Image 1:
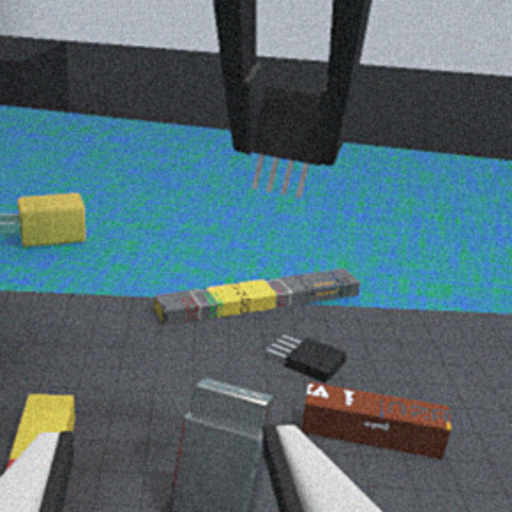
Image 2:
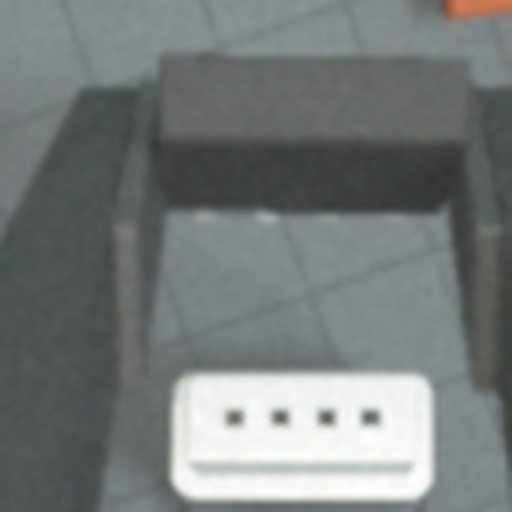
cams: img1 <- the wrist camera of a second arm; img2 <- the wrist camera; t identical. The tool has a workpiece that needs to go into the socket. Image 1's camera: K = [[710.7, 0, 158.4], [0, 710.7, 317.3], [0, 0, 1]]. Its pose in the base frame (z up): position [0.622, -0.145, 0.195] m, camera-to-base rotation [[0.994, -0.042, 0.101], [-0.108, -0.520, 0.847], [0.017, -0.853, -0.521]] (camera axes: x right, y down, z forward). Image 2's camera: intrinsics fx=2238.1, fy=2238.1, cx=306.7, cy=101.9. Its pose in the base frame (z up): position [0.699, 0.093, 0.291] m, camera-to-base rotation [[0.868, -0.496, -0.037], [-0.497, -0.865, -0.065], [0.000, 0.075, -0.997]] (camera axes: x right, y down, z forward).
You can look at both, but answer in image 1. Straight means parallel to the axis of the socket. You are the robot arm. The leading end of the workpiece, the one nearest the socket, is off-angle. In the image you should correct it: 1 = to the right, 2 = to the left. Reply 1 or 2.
1

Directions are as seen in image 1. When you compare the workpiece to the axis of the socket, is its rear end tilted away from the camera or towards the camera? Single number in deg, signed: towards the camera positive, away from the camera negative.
0

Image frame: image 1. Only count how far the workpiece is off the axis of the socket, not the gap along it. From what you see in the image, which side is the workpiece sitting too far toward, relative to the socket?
The right

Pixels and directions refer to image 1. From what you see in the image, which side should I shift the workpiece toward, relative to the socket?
The left

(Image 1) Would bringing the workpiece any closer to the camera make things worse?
No

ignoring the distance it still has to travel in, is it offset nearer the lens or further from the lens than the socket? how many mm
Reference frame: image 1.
further from the lens, 7 mm
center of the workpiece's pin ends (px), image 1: (276, 193)
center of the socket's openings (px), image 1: (234, 390)
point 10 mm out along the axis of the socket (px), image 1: (239, 362)
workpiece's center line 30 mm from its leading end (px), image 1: (297, 101)
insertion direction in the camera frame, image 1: [-0.16, 0.96, 0.21]
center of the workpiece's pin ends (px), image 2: (297, 211)
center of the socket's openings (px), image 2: (302, 418)
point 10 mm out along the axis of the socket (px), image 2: (302, 404)
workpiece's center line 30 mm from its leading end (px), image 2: (313, 109)
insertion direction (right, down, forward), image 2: [0.00, 0.28, 0.96]
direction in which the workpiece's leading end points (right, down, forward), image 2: [-0.04, 0.28, 0.96]
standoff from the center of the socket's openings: 6.8 cm
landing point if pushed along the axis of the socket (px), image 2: (300, 354)
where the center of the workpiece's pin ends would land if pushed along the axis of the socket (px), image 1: (239, 385)
